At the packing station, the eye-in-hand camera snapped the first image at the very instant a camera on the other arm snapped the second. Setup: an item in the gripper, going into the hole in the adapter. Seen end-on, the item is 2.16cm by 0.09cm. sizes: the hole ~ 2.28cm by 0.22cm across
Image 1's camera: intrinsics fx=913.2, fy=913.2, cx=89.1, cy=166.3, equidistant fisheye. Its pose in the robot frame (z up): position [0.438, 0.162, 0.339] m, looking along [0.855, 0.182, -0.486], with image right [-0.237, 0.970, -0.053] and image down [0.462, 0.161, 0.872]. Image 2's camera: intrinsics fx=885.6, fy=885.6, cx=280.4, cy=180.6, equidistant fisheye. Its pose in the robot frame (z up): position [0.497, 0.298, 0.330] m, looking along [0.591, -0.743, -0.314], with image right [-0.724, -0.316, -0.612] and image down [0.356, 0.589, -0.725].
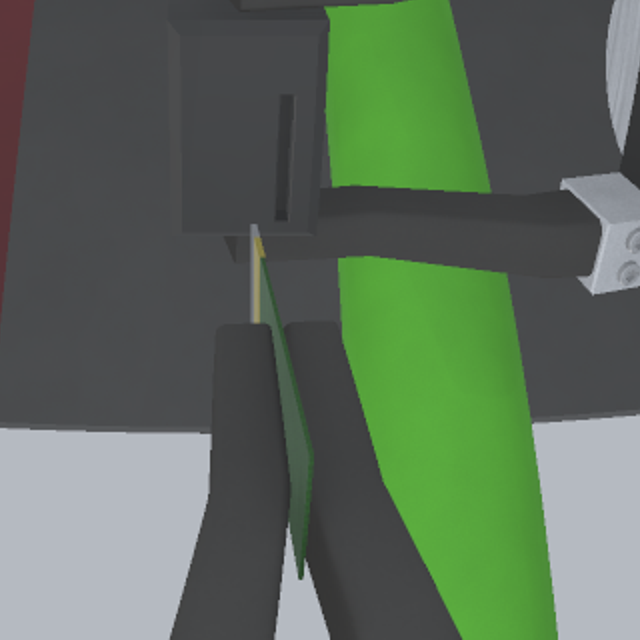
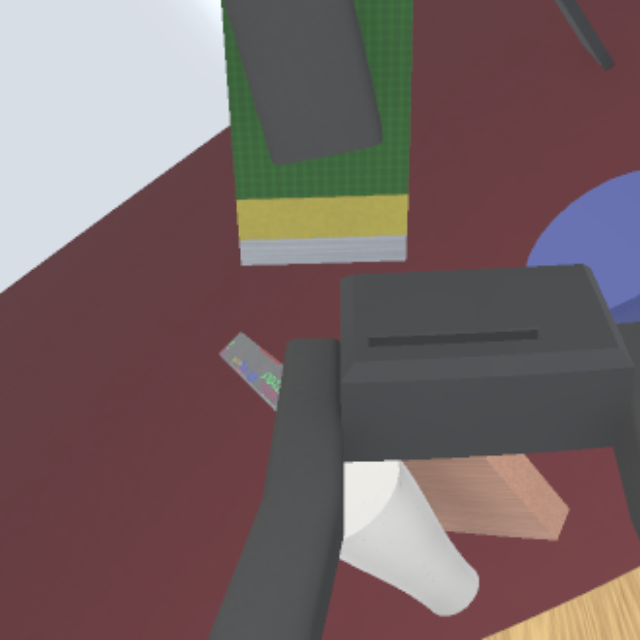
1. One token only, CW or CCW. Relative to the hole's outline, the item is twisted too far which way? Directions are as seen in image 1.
CCW
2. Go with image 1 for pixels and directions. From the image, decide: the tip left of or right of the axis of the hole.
left
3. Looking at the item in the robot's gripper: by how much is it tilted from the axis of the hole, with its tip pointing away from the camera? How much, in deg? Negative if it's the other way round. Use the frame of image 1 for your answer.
1
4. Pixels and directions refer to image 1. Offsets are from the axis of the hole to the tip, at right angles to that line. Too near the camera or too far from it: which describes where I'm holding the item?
Too far from it.
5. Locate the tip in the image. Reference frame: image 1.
(254,282)
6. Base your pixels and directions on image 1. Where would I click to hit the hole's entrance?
(285,161)
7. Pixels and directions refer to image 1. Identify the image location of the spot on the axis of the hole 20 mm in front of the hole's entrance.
(297,224)
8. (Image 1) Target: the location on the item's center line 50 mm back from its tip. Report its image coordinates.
(303,507)
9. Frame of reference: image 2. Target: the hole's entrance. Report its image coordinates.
(455,337)
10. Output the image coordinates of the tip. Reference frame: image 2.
(323,261)
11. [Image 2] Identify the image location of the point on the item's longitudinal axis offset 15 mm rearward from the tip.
(321,160)
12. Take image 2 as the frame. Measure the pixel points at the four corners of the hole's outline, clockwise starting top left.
(369,335), (538,327), (541,337), (369,345)
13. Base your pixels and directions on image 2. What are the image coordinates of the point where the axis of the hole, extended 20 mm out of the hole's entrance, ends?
(459,202)
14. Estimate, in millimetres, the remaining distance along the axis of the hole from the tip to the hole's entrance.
9.5 mm
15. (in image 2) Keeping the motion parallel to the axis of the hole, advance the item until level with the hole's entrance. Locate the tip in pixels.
(326,320)
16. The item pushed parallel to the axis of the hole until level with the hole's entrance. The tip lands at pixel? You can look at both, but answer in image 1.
(251,251)
